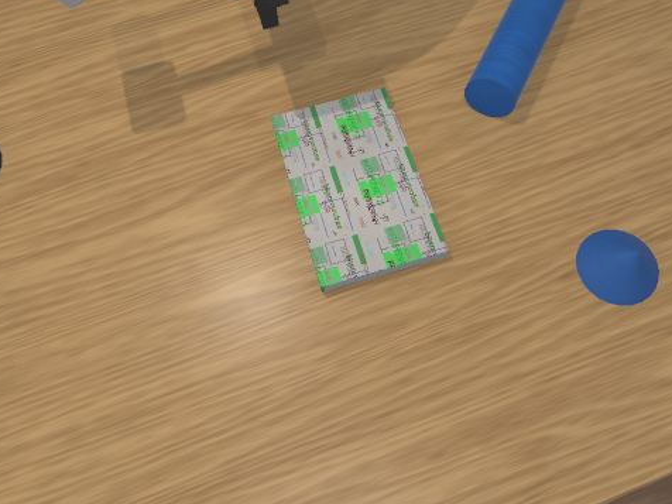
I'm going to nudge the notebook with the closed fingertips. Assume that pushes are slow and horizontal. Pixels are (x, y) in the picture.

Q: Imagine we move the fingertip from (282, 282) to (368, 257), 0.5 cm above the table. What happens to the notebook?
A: It slides, and turns counterclockwise by about 20° (seen from above).
